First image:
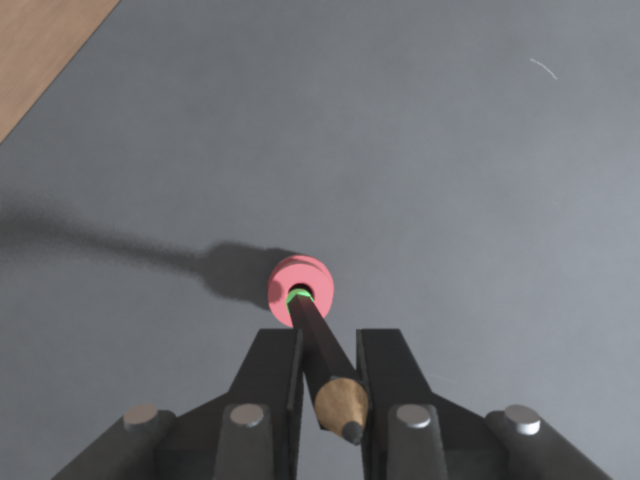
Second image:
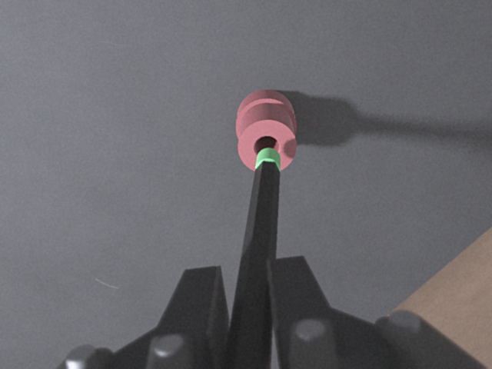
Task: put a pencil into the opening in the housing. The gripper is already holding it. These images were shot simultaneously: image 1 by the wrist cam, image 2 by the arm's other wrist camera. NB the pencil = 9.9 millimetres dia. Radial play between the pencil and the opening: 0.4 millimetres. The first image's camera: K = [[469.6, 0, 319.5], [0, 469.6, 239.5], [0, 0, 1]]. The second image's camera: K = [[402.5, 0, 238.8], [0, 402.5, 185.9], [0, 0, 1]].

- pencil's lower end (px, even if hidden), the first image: [298, 301]
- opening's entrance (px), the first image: [300, 296]
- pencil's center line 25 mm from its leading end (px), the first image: [303, 313]
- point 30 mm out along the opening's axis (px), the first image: [299, 308]
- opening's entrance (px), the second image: [267, 147]
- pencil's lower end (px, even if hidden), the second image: [269, 157]
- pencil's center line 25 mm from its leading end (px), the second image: [265, 187]
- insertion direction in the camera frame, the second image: [0.04, -0.50, 0.87]
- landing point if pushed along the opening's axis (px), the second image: [268, 146]
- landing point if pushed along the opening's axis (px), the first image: [298, 297]
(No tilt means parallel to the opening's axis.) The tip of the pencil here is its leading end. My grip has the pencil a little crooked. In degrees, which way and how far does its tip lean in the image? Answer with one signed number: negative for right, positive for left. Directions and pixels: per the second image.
-4°
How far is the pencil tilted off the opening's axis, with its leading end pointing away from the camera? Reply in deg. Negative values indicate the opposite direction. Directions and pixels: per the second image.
0
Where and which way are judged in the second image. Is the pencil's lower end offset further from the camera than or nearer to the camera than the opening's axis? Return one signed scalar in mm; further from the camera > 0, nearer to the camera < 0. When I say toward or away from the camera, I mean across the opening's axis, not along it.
-1
